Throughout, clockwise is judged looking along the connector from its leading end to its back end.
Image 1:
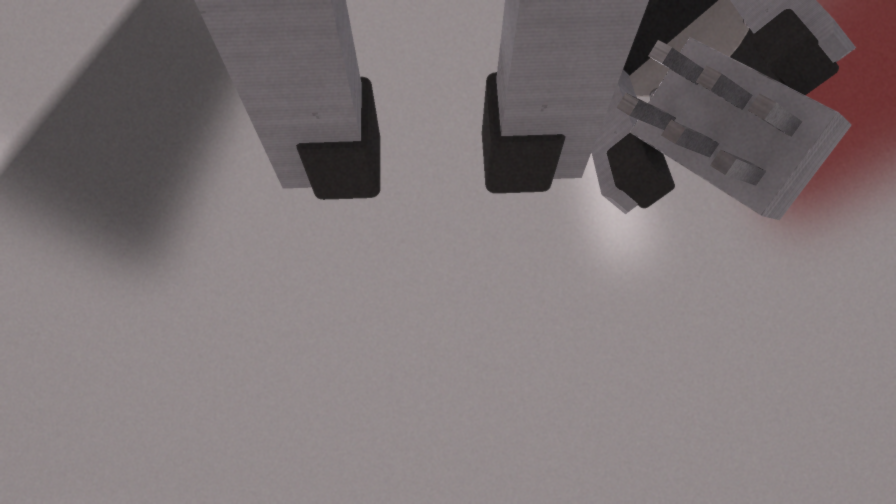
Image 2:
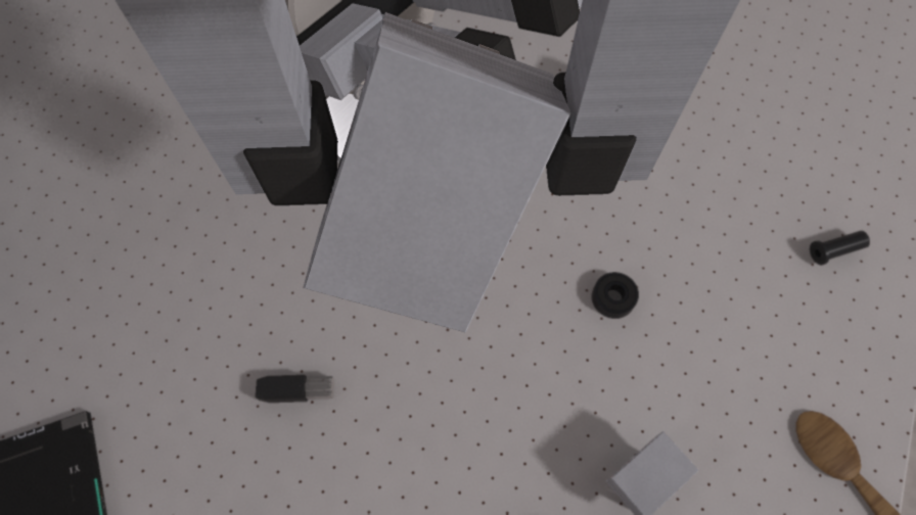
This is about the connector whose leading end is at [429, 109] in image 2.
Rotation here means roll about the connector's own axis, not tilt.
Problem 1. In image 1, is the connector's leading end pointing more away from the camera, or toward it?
toward
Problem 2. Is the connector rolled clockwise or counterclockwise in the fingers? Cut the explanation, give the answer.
counterclockwise
